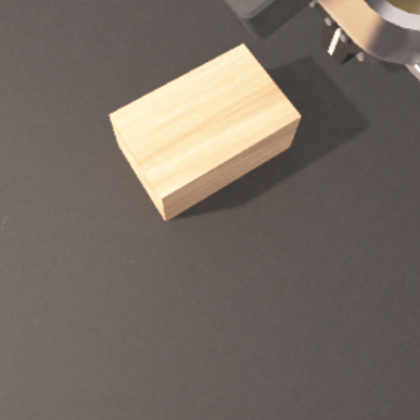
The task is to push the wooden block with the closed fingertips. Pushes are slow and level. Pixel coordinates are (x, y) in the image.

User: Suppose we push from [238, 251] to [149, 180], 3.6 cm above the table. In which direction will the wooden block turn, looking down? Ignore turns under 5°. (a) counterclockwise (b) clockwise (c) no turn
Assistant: b
